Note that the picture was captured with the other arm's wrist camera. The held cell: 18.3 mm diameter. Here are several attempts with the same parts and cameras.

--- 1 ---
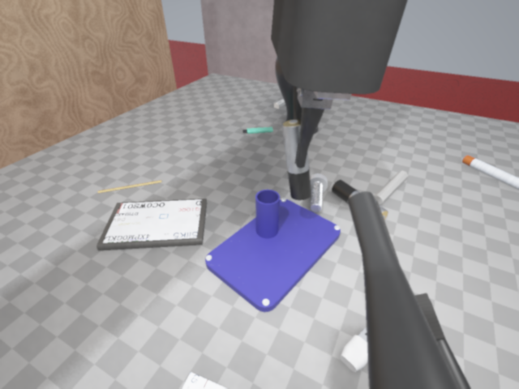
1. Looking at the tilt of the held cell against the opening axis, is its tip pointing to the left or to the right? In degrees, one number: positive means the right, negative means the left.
10
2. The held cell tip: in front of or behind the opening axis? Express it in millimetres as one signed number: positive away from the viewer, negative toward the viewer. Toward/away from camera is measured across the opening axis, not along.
-1.0
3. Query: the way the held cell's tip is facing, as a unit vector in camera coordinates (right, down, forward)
[0.16, 0.86, 0.49]

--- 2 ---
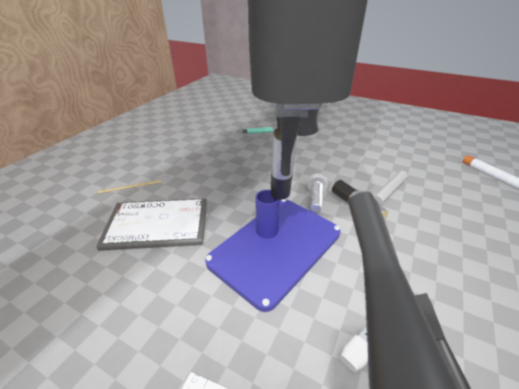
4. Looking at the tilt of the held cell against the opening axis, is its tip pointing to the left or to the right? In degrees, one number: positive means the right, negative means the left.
-1
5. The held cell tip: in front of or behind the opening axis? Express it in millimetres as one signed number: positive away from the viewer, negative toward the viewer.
3.9
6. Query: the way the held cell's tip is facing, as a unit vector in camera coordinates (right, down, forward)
[0.00, 0.66, 0.75]

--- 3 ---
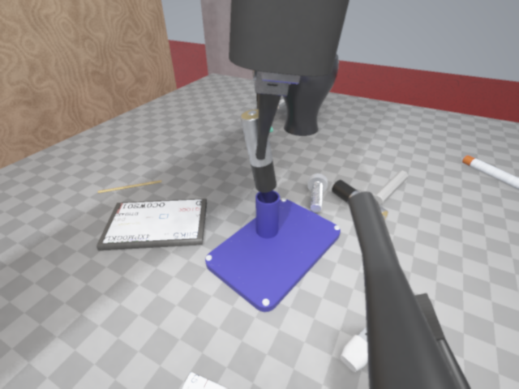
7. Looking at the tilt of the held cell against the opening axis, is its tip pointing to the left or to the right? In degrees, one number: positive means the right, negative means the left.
9
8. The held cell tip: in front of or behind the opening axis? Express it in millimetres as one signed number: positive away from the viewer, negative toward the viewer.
-5.7
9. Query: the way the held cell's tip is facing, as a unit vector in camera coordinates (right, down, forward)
[0.17, 0.78, 0.61]

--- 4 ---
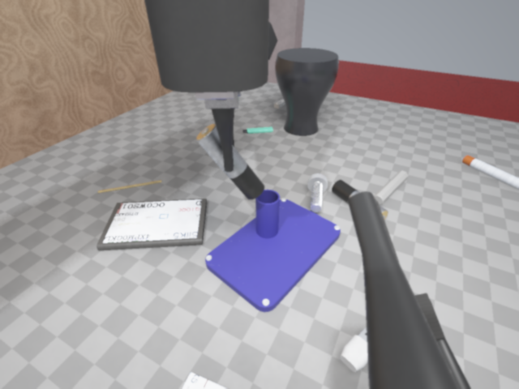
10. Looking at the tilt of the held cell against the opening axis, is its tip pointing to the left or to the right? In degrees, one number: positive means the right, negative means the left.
33
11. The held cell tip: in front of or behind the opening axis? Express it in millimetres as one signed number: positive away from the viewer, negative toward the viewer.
-13.2
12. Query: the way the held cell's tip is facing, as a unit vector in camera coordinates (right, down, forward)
[0.55, 0.66, 0.51]

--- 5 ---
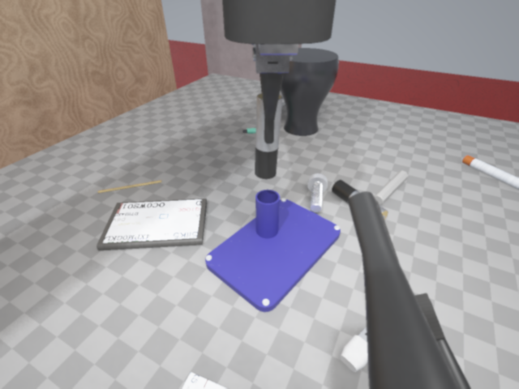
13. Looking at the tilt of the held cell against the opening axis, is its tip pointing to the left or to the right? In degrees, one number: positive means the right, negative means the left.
-2
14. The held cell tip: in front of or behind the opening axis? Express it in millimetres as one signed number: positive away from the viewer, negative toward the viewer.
-1.7
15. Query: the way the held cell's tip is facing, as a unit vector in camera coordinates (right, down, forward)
[-0.03, 0.80, 0.60]

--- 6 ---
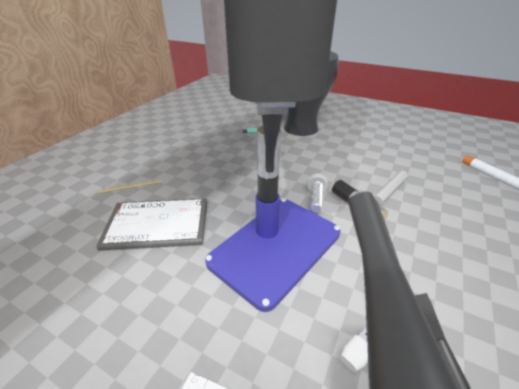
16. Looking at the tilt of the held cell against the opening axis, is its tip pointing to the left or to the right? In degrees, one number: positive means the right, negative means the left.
0
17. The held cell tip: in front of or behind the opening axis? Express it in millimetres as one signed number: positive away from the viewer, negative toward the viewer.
0.0
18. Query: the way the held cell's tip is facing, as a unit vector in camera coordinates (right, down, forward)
[0.00, 0.79, 0.62]

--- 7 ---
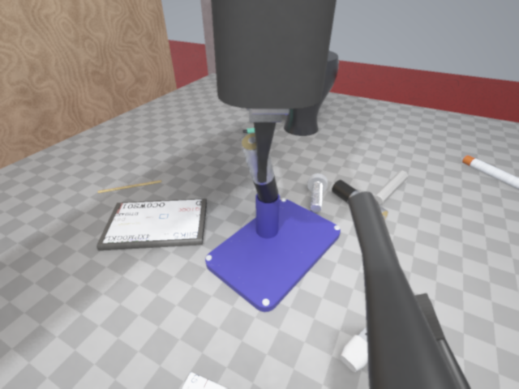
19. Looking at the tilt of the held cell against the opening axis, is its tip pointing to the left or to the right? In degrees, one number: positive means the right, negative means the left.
10
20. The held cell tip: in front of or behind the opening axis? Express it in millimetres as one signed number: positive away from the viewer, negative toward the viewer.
-2.6
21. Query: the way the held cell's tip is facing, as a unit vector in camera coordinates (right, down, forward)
[0.19, 0.57, 0.80]

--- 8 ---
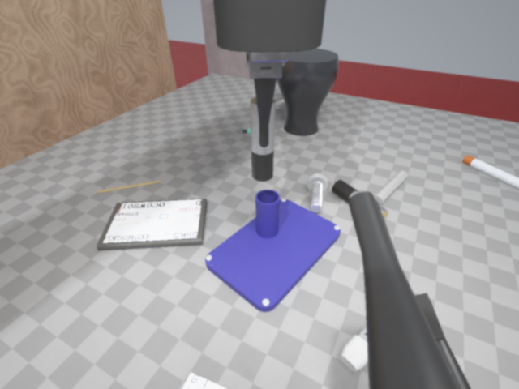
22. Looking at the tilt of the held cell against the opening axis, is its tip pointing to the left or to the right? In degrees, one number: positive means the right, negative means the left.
0
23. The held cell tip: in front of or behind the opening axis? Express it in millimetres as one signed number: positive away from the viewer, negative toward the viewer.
0.0
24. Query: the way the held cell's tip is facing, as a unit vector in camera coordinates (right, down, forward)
[0.00, 0.79, 0.62]
